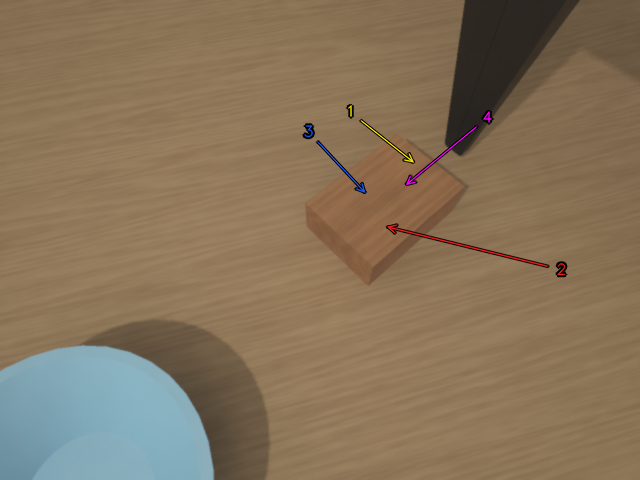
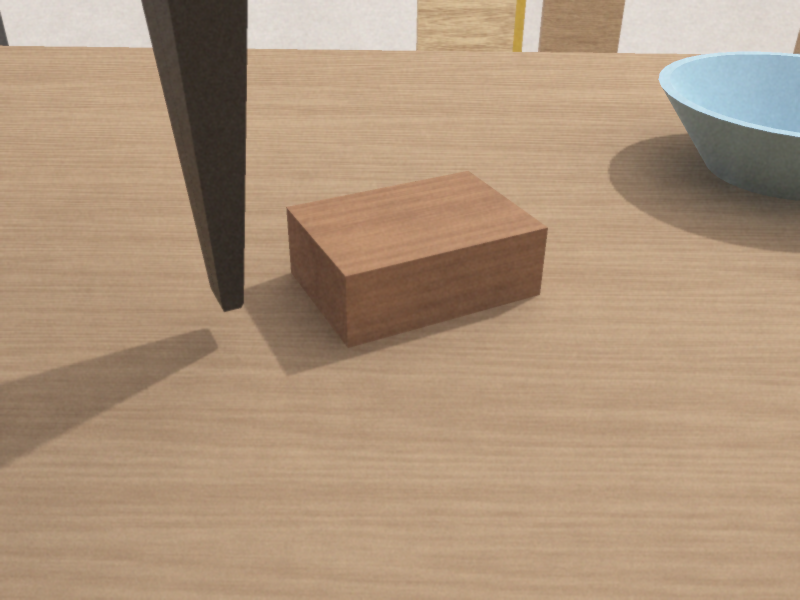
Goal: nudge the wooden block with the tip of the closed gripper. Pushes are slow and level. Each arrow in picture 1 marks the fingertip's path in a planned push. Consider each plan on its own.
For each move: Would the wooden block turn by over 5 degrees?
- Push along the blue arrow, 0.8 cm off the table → No.
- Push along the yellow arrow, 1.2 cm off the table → Yes.
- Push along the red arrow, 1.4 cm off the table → Yes.
